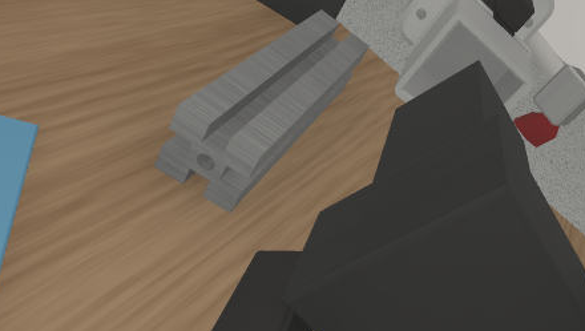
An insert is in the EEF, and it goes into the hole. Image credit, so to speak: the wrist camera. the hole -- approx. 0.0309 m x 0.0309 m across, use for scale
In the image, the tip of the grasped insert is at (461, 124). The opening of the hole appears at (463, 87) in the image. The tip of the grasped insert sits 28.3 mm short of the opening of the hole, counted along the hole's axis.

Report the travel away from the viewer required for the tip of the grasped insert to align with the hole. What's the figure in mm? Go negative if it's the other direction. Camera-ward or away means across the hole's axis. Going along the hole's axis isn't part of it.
-1.8
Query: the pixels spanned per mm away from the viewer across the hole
2.7
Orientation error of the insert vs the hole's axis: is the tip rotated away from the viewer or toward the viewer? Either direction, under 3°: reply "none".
none
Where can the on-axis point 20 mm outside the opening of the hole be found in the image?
(460, 108)
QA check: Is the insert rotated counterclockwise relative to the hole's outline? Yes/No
No
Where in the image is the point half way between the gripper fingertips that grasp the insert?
(459, 273)
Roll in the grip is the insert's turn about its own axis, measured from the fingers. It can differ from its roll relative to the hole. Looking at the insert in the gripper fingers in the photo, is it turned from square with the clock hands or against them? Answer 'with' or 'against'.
against
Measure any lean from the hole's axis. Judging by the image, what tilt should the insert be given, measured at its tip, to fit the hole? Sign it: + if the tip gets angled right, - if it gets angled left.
2°
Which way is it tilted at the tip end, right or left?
left
